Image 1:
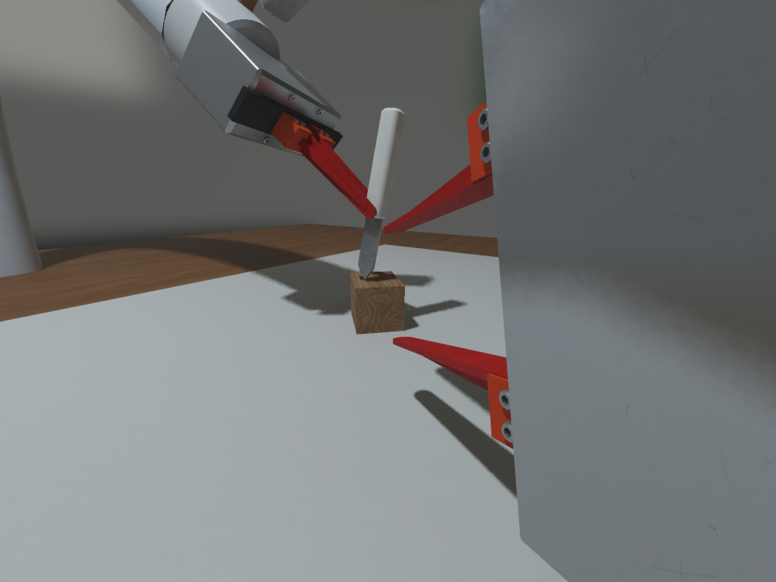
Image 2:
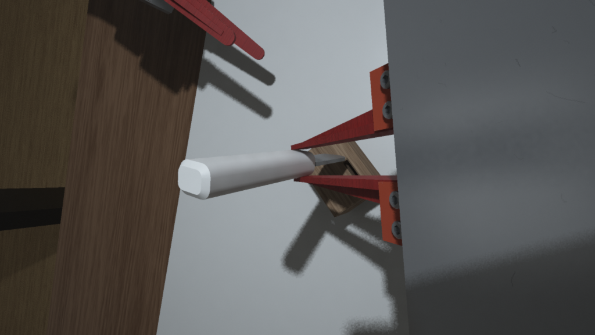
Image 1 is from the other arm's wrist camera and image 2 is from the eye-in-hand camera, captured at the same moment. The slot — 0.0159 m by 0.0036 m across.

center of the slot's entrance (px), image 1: (362,277)
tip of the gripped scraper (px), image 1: (364,276)
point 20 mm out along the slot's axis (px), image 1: (361,252)
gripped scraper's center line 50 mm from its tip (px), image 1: (376,210)
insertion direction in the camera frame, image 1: [0.00, 0.96, 0.28]
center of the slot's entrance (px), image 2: (351,170)
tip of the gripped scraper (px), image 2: (339,156)
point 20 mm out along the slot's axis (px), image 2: (343,170)
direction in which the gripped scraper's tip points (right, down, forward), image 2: [0.55, -0.10, 0.83]
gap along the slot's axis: 0.0032 m
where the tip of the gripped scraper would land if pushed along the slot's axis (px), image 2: (341,156)
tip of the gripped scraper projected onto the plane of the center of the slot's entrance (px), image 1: (364,280)
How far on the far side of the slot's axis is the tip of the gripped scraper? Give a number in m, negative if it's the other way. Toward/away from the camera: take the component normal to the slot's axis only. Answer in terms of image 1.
-0.0116
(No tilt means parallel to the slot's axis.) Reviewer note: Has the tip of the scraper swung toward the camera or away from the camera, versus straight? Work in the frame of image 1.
The tip has swung 2° toward the camera.
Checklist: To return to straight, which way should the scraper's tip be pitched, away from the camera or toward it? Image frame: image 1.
The tip should be pitched 2° away from the camera.
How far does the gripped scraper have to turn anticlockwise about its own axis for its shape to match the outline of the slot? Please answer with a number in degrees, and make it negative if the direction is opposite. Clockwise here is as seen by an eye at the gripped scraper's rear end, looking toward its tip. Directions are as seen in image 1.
-43
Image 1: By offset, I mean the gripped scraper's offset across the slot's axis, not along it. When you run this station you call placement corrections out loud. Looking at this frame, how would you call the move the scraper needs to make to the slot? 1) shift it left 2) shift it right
1
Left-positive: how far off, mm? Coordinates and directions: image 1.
-1.3 mm
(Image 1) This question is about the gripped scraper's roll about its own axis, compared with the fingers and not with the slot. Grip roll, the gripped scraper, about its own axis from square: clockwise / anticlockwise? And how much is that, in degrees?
clockwise, 14 deg
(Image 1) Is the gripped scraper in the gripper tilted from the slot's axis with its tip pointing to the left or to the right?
left
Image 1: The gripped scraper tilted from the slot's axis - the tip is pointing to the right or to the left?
left
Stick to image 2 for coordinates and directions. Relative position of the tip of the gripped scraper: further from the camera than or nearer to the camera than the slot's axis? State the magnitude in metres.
further, 0.0084 m
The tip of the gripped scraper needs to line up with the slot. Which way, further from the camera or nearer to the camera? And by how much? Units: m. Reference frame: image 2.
nearer, 0.0084 m
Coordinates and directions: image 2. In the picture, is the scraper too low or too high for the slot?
It's too high in the picture.
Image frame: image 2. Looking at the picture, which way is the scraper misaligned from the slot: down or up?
Up
